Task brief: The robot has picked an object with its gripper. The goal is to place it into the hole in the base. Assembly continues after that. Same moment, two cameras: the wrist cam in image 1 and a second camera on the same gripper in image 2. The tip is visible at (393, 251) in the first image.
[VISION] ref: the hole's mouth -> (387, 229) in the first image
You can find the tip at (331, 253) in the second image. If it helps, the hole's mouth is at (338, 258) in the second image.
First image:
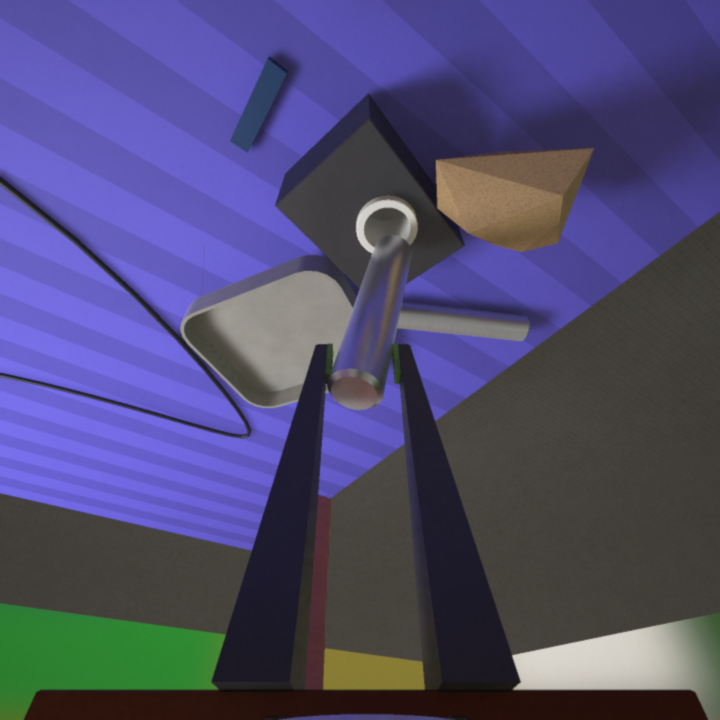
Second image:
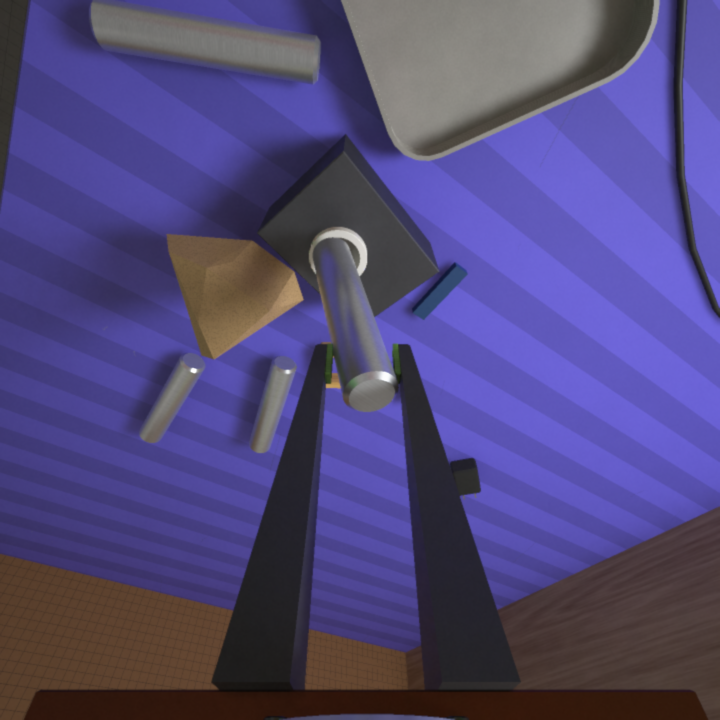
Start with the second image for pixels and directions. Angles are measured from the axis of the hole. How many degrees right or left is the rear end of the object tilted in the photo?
11° right.

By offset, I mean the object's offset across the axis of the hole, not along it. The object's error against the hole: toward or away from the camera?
Toward

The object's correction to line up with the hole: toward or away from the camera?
Away

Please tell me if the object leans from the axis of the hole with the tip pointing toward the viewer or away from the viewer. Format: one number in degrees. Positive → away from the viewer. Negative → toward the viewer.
-2

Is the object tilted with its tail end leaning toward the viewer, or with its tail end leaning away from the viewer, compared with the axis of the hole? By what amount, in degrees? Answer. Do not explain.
Away, 2°

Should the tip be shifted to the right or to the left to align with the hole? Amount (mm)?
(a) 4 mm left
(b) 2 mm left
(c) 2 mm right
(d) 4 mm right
d

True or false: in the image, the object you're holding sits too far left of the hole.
True

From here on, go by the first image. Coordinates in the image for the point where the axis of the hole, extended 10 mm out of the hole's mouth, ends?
(387, 238)

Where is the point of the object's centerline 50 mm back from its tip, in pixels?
(379, 300)

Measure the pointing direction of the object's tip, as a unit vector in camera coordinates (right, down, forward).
[0.19, -0.66, 0.73]

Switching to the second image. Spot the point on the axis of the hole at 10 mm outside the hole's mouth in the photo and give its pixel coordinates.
(337, 266)

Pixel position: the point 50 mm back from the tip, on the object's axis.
(345, 303)

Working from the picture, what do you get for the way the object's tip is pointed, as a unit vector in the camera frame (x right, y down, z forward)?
[-0.19, -0.66, 0.73]

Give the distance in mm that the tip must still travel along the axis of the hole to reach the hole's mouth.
10 mm

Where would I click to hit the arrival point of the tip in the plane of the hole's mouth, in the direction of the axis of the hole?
(331, 246)

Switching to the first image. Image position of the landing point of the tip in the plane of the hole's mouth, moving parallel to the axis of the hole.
(392, 242)
